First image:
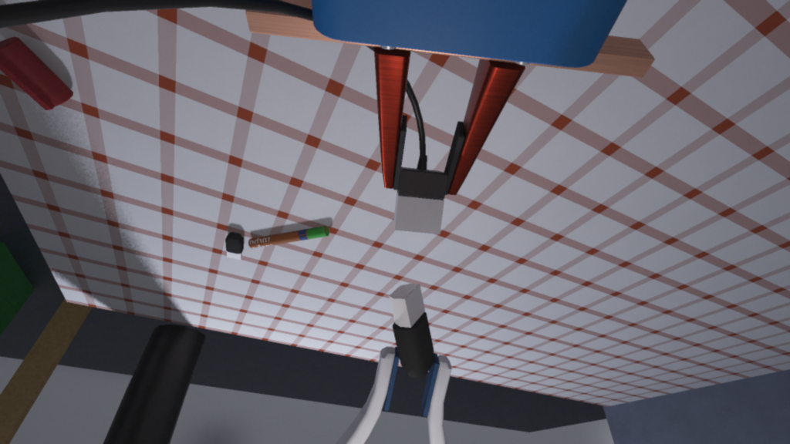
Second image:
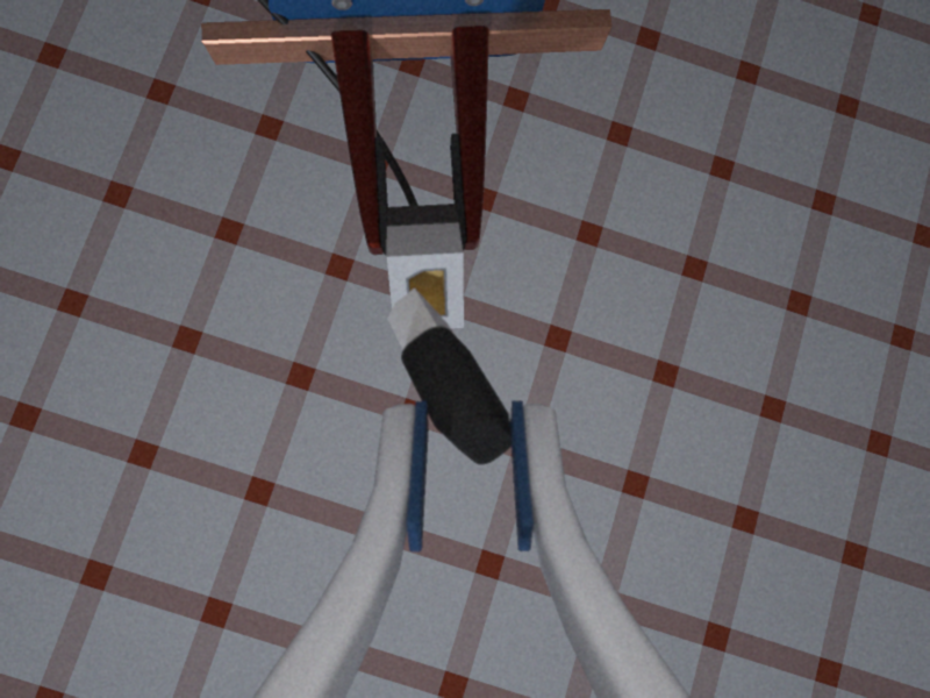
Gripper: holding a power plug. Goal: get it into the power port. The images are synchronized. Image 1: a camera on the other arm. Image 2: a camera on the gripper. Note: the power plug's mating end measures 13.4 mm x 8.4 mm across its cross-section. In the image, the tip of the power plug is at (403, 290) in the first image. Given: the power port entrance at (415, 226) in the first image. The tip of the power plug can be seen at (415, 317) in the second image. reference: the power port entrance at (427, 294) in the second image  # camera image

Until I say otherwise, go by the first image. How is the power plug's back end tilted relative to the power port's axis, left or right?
Right
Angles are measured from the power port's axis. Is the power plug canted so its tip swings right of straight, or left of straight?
Left
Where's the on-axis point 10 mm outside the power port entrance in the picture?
(412, 249)
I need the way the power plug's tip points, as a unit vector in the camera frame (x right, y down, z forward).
[-0.20, -0.96, -0.20]
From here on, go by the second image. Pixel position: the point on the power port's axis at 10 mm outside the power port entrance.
(429, 319)
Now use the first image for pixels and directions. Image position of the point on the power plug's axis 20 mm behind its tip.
(412, 335)
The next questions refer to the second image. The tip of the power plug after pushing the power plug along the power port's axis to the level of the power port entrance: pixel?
(412, 253)
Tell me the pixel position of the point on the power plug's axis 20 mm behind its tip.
(450, 381)
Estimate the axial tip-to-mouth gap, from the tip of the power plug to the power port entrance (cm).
2.42
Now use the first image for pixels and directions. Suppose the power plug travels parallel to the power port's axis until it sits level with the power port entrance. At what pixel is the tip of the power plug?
(410, 231)
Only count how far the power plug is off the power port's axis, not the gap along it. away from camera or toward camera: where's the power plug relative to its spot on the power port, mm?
toward camera, 12.3 mm
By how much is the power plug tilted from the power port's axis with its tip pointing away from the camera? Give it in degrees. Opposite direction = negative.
-2.6
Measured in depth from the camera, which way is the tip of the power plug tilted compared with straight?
Toward the camera
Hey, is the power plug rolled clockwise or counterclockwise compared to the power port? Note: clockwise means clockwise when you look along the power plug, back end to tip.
Counterclockwise
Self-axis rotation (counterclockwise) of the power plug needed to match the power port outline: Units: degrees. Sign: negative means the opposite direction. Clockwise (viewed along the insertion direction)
-30.8
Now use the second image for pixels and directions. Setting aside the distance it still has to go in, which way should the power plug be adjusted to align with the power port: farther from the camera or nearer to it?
Farther
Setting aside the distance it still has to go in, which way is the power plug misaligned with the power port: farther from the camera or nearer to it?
Nearer
